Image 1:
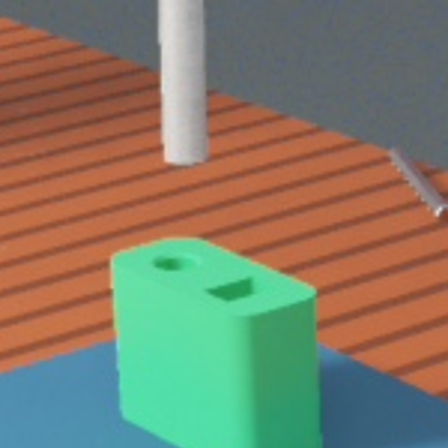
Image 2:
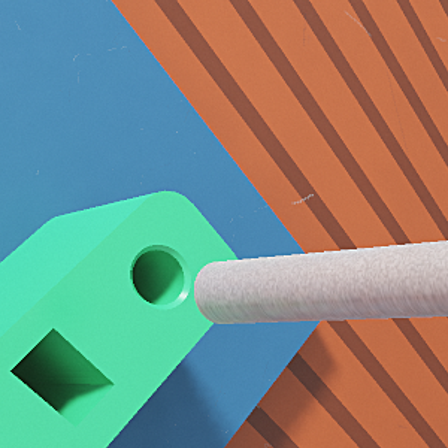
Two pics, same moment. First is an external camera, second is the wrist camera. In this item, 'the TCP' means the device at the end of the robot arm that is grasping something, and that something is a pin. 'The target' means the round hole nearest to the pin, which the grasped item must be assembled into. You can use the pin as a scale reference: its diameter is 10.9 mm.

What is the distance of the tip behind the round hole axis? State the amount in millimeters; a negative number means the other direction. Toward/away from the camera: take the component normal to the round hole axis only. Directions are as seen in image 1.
-7.1
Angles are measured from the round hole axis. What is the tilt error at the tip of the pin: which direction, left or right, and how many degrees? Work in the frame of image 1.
Left, 2°
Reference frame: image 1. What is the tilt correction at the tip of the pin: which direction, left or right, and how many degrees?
Right, 2°
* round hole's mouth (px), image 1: (176, 261)
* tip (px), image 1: (185, 158)
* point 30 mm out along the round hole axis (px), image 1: (169, 147)
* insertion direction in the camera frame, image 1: [0.02, 0.87, 0.50]
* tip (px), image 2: (220, 293)
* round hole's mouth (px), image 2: (161, 277)
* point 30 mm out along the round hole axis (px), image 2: (252, 265)
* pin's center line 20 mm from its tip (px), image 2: (302, 287)
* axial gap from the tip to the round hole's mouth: 29.1 mm
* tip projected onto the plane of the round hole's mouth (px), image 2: (132, 301)
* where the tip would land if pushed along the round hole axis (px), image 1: (192, 270)
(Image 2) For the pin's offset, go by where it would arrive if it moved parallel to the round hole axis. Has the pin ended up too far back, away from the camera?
No
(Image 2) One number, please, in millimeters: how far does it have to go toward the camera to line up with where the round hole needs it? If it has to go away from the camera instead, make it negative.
-6.9 mm
